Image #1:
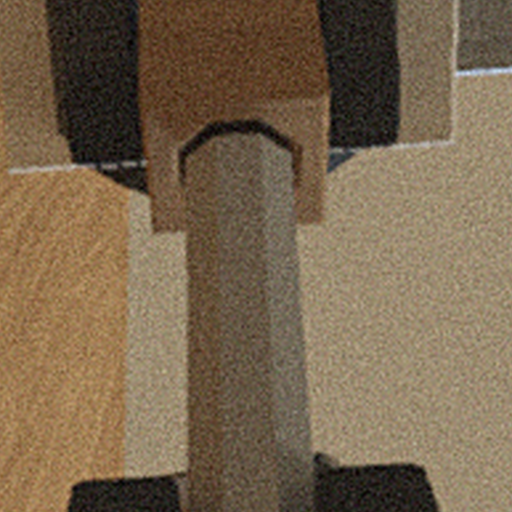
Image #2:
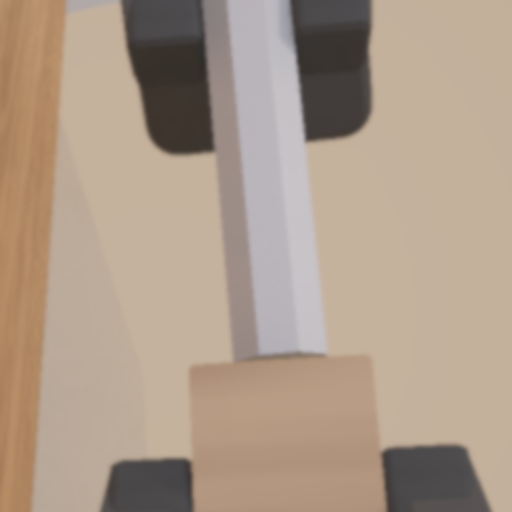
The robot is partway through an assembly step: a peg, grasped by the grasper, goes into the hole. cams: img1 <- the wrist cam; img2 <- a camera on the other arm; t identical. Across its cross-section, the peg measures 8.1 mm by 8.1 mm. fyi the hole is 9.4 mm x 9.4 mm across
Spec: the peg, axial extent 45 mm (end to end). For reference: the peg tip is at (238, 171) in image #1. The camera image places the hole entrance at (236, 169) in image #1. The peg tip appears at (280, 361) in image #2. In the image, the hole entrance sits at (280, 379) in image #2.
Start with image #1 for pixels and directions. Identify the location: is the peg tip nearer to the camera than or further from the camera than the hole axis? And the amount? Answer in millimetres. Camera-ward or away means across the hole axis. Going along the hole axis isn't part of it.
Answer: nearer, 2 mm
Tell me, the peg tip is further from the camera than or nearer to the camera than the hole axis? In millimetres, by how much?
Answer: nearer, 2 mm
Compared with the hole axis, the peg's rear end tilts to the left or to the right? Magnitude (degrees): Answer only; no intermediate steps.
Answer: left, 1.8 degrees
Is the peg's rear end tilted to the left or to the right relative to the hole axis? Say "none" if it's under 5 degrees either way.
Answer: none
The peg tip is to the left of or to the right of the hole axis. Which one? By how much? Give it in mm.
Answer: 0 mm
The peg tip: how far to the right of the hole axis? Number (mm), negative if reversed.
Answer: 0
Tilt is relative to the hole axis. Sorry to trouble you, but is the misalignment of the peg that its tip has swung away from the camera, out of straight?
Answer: No
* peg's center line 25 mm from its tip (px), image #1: (248, 446)
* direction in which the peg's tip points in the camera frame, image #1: [0.04, -0.79, 0.61]
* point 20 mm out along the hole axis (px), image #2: (266, 168)
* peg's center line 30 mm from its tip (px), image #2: (250, 53)
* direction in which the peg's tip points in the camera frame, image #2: [0.07, 0.97, -0.23]
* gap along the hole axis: 2 mm
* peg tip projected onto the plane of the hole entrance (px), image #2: (281, 383)
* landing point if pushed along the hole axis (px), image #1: (237, 153)
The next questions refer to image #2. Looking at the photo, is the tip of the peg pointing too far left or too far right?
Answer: It's pointing too far right.
